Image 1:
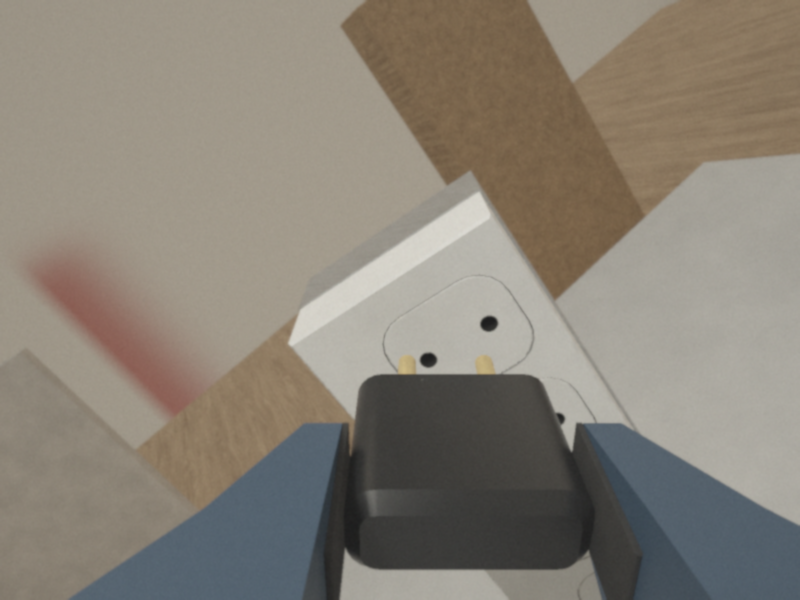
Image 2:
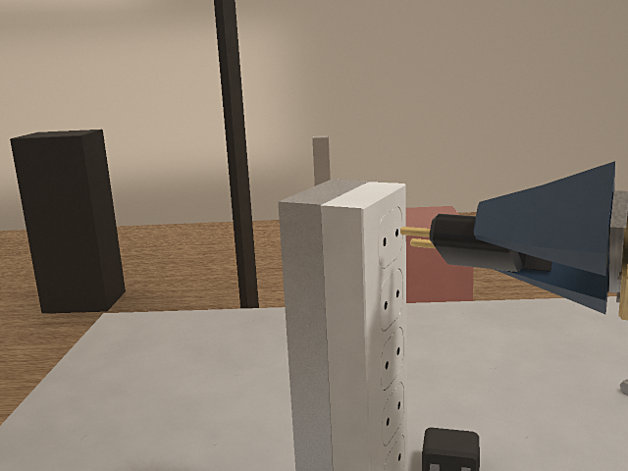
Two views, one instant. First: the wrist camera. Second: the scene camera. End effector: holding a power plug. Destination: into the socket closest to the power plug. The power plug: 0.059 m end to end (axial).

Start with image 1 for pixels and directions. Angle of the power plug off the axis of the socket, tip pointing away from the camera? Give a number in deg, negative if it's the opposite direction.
0

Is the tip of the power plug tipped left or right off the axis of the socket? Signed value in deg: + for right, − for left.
0

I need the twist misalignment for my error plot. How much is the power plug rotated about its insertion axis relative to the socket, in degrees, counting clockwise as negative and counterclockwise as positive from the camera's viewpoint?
-35°
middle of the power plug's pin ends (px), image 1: (445, 361)
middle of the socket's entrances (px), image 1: (458, 342)
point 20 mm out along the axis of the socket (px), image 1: (465, 381)
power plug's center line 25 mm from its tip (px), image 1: (453, 419)
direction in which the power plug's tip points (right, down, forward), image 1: [0.00, -0.40, 0.92]
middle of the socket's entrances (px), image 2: (390, 237)
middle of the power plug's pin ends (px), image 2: (406, 236)
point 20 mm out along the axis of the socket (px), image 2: (426, 240)
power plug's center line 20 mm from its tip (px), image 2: (443, 239)
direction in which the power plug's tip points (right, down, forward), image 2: [-0.89, -0.08, 0.46]
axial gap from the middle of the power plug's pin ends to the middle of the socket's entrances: 1.01 cm
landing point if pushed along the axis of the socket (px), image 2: (388, 235)
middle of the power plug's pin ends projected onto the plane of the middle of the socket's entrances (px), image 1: (442, 342)
